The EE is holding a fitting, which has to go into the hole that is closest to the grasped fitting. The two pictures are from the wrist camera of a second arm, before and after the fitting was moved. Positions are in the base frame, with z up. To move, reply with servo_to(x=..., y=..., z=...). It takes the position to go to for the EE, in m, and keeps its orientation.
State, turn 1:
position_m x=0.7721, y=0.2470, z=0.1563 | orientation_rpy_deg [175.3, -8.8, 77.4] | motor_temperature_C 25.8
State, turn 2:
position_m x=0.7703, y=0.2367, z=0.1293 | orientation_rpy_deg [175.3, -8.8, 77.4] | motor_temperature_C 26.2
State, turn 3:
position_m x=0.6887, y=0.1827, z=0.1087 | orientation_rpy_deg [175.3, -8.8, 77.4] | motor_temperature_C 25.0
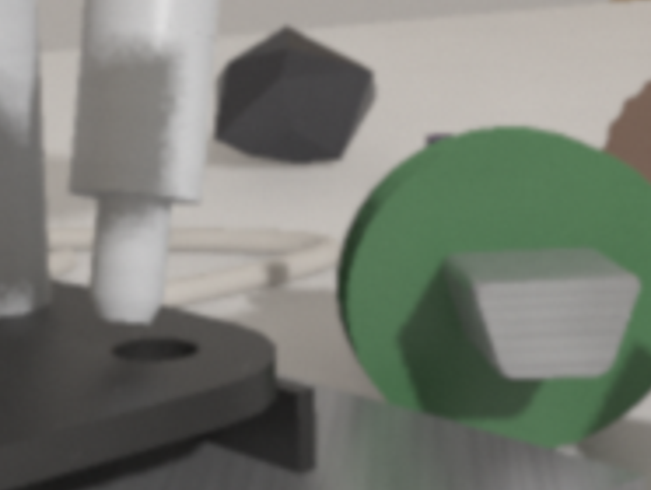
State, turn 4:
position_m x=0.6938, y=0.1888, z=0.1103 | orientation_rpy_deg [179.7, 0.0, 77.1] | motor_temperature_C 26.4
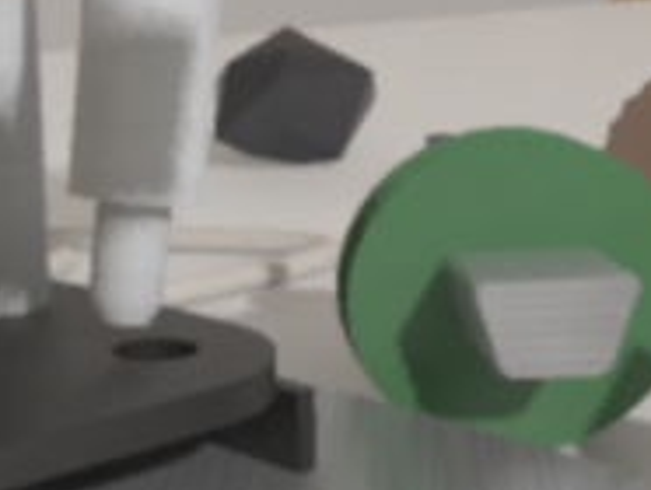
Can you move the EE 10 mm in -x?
servo_to(x=0.6838, y=0.1888, z=0.1103)
